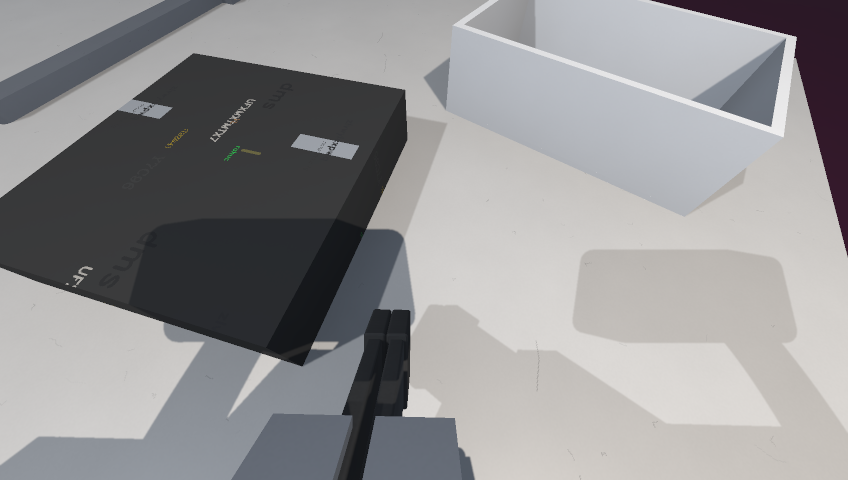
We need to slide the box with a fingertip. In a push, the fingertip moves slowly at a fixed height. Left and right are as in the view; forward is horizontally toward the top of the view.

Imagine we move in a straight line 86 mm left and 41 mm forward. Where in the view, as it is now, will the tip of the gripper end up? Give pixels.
(179, 234)

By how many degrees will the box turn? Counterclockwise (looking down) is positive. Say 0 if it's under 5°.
-27

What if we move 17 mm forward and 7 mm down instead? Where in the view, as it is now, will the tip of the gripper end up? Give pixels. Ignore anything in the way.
(396, 301)

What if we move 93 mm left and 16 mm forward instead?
(131, 294)
